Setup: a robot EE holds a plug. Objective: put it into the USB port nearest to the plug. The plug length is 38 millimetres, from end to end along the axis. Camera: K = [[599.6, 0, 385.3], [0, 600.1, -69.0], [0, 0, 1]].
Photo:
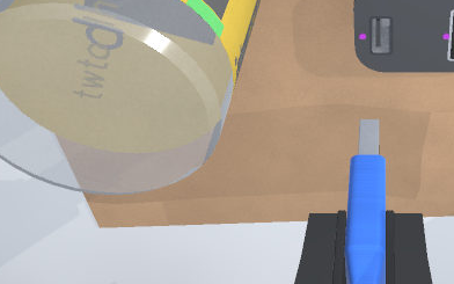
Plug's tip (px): (369, 136)
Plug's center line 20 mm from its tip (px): (367, 213)
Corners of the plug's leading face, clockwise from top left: (359, 118), (379, 118), (379, 153), (360, 153)
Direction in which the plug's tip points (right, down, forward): [0.00, -0.50, 0.86]
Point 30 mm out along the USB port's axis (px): (380, 116)
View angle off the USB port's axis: 40°
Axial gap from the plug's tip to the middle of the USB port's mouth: 35.3 mm
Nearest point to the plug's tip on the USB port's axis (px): (380, 134)
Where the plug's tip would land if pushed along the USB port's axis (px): (372, 38)
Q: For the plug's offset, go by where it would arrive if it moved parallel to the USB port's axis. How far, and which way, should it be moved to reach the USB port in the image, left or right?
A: 2.4 mm right
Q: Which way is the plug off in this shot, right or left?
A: It's off to the left.
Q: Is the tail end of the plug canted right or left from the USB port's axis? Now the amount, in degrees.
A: 0°
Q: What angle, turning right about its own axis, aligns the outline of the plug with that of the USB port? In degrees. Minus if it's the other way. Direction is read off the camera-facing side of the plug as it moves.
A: 0
